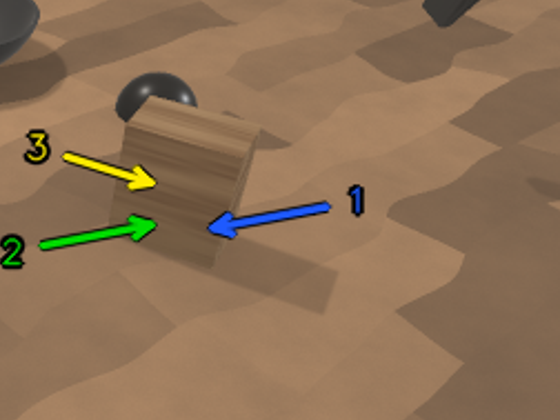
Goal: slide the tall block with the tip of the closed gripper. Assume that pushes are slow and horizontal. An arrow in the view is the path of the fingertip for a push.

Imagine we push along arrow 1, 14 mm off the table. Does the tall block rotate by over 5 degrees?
Yes.
